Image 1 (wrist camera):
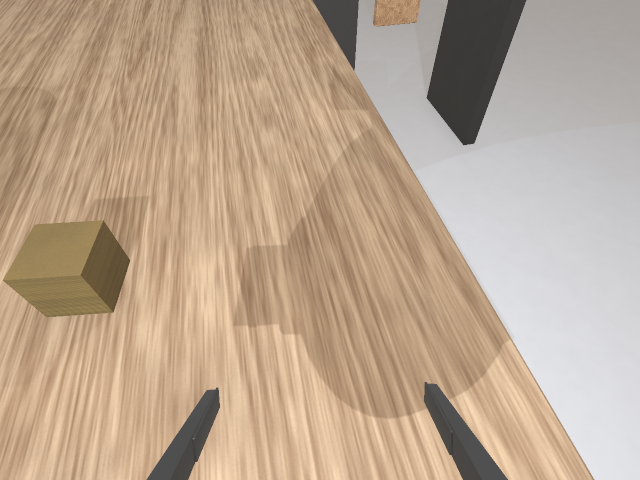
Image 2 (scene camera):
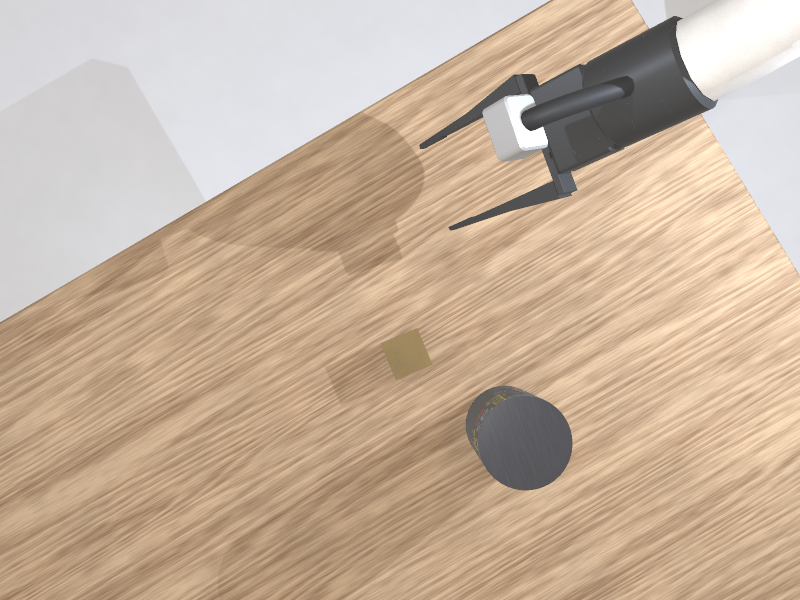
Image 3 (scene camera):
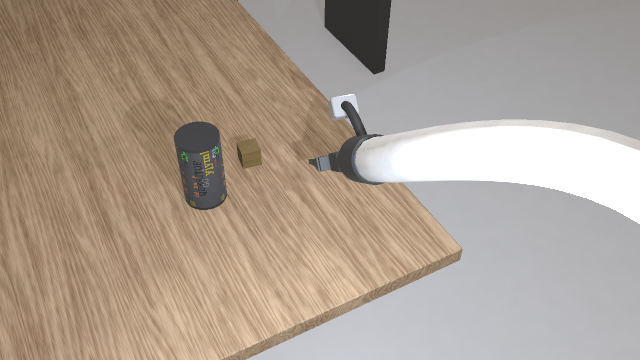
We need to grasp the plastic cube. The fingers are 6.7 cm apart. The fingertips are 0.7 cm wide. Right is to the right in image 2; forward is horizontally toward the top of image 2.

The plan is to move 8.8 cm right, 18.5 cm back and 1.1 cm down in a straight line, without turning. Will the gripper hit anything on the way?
Yes
